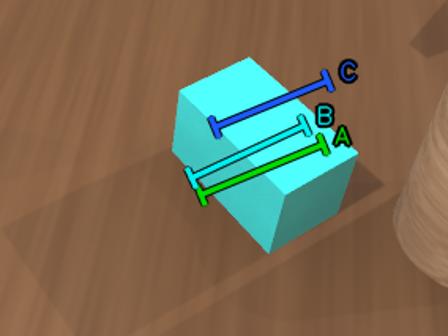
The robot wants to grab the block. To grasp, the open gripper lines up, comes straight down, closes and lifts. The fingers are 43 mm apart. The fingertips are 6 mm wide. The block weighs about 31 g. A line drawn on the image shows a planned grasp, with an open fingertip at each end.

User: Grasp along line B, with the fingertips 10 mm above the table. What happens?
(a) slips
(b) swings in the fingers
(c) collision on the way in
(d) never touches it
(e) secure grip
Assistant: e
